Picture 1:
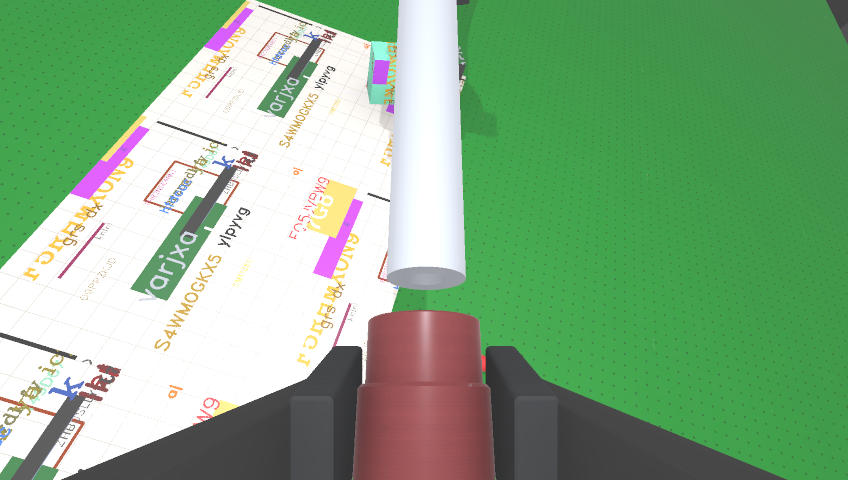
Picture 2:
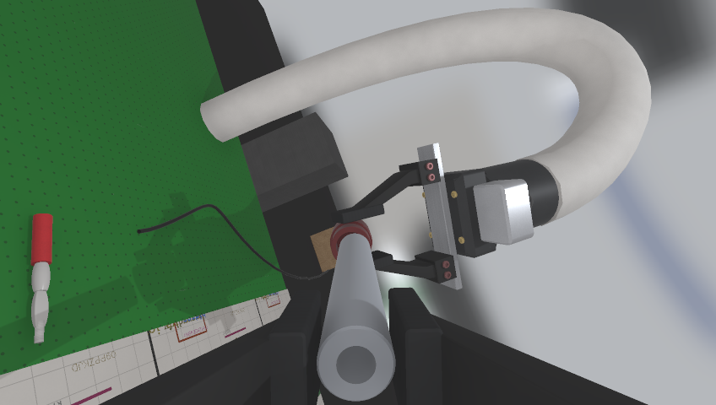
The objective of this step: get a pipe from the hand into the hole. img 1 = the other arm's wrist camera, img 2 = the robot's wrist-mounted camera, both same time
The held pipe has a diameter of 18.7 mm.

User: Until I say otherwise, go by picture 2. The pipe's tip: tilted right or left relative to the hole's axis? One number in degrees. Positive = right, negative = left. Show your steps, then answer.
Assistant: Tip at [354, 248]
50 mm back along its center line: [355, 272]
If it were straight, that would be at [355, 272]
The difference has a component of 0.9 px left
At about 2.18 px/mm, that's 0.9 / 2.18 = 0.4 mm
Its tail end leans asin(0.4 / 50) = 0° that way
Answer: 0
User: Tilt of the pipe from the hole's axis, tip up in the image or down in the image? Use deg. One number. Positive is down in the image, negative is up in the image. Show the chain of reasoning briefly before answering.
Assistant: Tip at [354, 248]
50 mm back along its center line: [355, 272]
If it were straight, that would be at [355, 272]
The difference has a component of 0.7 px up in the image
At about 2.13 px/mm, that's 0.7 / 2.13 = 0.3 mm
Its tail end leans asin(0.3 / 50) = 0° that way
Answer: 0
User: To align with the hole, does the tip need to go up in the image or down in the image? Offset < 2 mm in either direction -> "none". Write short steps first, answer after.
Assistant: Tip at [354, 248], hole at [351, 246]
Gap along the axis ≈ 9.5 mm
Pushed straight in, it lands at [354, 245]
Its miss has a component of 1.4 px up in the image
Scale that way ≈ 1.55 px/mm
Offset = 1.4 / 1.55 = 0.9 mm
Answer: none
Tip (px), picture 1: [426, 279]
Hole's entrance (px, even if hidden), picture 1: [423, 321]
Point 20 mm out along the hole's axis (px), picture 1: [423, 241]
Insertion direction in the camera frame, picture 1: [0.00, 0.93, -0.38]
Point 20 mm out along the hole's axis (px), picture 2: [351, 254]
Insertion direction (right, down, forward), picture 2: [-0.02, -0.09, 1.00]
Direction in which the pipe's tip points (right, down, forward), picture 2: [-0.01, -0.08, 1.00]
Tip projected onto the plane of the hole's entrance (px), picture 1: [426, 319]
